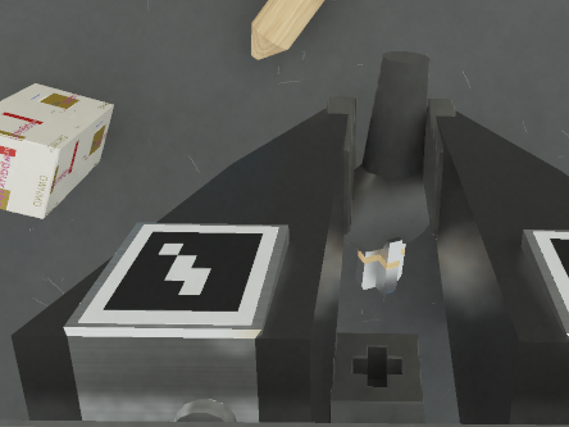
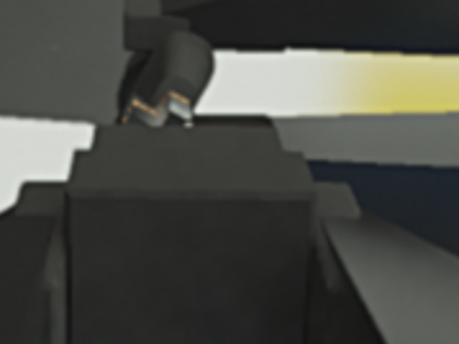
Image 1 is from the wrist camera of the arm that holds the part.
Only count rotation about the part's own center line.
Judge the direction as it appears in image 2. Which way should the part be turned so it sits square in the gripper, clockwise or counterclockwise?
Counterclockwise
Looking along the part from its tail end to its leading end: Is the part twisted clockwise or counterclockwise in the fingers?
Counterclockwise
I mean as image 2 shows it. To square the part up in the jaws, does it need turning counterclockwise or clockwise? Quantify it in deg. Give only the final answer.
29° counterclockwise
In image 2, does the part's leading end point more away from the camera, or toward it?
Toward
